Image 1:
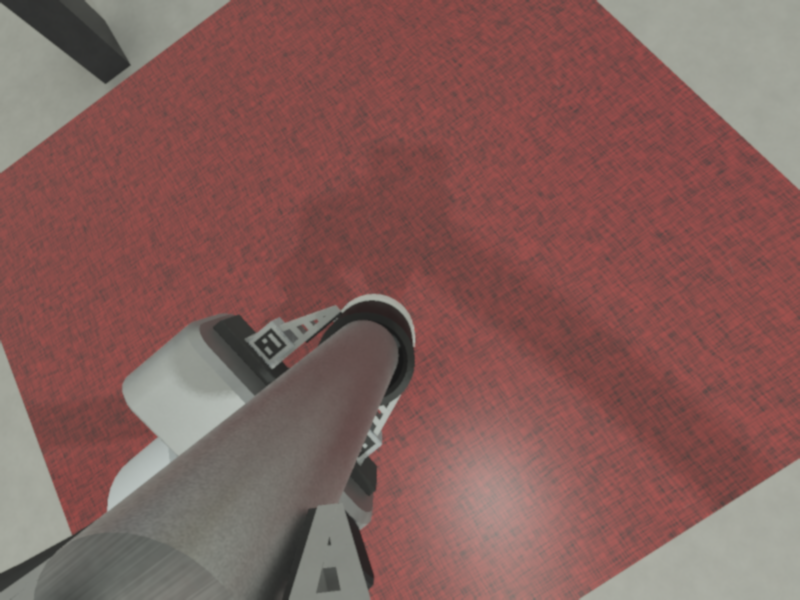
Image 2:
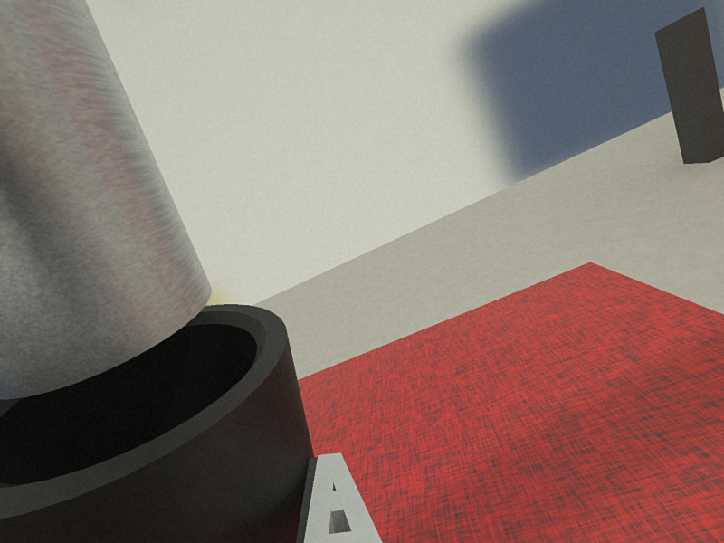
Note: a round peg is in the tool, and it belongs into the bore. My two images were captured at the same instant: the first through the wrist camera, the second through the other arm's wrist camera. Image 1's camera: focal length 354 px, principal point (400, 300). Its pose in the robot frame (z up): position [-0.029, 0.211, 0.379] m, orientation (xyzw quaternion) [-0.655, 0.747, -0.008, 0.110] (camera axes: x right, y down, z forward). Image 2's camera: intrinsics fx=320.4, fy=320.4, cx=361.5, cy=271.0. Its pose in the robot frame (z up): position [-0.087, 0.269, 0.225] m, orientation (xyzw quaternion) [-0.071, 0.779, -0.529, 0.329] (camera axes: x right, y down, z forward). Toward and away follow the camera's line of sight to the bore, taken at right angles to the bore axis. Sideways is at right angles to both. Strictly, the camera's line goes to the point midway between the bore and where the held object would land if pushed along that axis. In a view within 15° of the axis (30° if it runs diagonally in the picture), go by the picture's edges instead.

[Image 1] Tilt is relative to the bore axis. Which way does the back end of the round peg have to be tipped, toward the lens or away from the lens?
Toward the lens

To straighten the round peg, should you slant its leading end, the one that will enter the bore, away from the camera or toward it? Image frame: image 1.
away

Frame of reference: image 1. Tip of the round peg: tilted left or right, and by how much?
Right by 7°

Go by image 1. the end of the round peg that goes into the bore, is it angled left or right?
right

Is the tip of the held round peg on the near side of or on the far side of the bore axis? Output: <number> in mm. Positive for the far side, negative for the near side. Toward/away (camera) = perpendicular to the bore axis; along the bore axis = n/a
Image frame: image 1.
-5

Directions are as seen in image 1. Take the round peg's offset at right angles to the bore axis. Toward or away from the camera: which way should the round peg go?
Away from the camera
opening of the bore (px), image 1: (365, 361)
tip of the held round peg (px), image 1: (364, 353)
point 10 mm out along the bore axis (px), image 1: (363, 368)
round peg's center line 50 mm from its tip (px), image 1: (326, 402)
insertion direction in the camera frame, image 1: [0.00, -0.14, 0.99]
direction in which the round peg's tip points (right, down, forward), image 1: [0.13, -0.15, 0.98]
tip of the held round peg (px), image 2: (113, 323)
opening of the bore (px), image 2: (137, 367)
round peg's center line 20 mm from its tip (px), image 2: (38, 202)
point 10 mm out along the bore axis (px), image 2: (114, 309)
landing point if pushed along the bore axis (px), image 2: (126, 357)
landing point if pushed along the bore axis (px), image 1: (365, 349)
